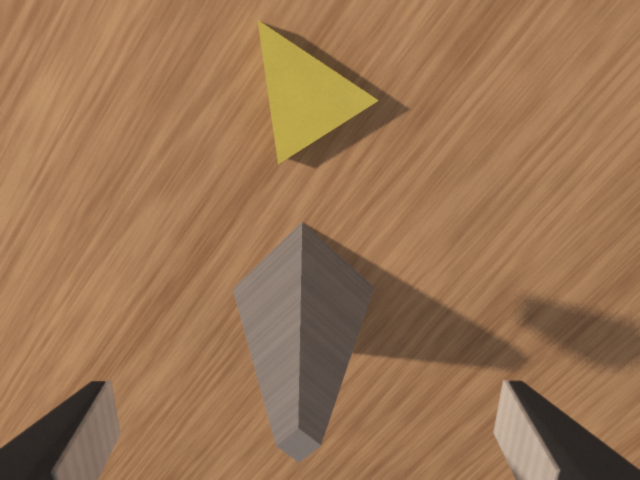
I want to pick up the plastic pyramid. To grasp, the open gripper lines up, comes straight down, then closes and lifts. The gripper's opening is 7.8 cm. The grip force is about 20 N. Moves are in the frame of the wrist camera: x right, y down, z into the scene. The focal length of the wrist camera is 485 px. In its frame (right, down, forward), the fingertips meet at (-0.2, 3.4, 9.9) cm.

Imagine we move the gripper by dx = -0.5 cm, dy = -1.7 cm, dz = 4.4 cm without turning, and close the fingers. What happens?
The fingers miss it, and close on air.

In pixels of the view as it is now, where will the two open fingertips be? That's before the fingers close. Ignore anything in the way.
(161, 299) and (427, 300)

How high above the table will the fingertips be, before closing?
8.6 cm

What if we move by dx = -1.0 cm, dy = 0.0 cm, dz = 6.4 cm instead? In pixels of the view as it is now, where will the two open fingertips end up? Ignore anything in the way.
(167, 340) and (399, 341)

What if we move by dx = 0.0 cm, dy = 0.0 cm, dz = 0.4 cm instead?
(124, 400) and (491, 400)
